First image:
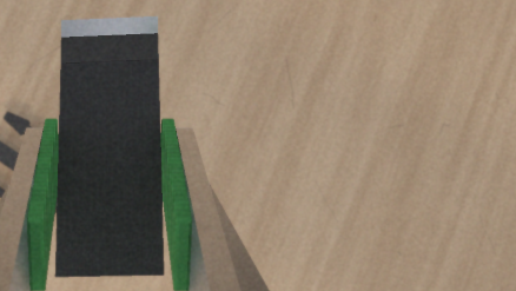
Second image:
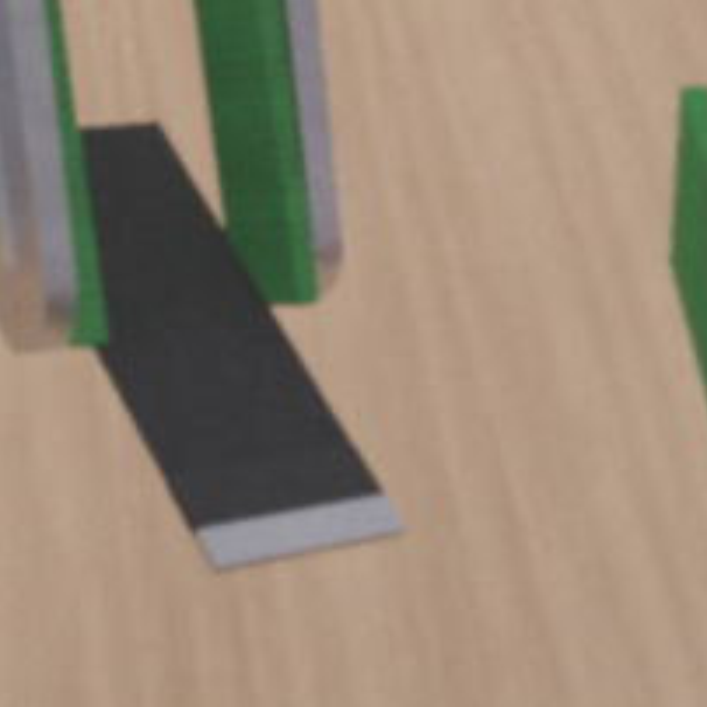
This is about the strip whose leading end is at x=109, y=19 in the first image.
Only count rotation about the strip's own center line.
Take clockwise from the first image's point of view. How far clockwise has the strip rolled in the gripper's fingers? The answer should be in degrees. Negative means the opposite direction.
-5

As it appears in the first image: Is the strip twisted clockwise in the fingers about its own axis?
No

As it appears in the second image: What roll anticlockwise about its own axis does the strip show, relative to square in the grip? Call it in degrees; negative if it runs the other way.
-5
